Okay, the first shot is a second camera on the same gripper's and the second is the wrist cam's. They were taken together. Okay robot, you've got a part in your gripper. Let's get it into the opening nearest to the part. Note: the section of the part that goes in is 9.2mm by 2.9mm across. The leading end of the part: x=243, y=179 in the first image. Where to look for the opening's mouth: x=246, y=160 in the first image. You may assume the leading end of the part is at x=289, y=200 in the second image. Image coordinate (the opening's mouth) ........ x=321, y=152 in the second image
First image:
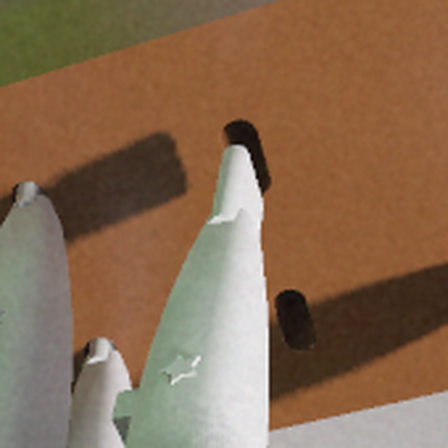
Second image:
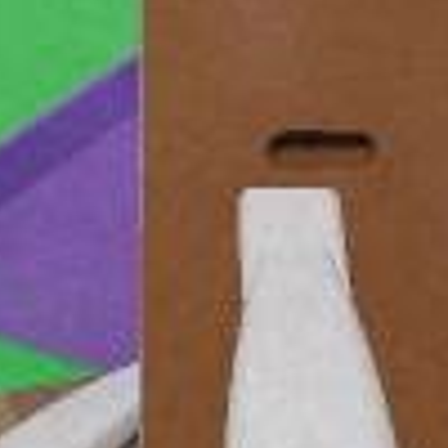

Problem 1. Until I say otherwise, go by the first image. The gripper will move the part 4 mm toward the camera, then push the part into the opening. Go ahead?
No. That move goes the wrong way. Tilt the part's rear end 7 degrees right, pivoting on its tip. Move the part 4 mm away from the camera. Then push it straight in.
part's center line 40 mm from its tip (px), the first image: x=202, y=429
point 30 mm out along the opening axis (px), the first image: x=256, y=313
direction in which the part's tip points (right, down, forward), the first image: [0.13, -0.76, 0.64]
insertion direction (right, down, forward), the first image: [0.00, -0.74, 0.67]
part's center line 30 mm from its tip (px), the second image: x=306, y=424
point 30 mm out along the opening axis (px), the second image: x=347, y=315
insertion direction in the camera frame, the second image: [0.00, -0.35, 0.94]
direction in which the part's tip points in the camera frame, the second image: [0.00, -0.47, 0.88]
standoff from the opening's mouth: 10 mm
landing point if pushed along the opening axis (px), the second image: x=283, y=149
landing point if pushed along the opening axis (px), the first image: x=240, y=132
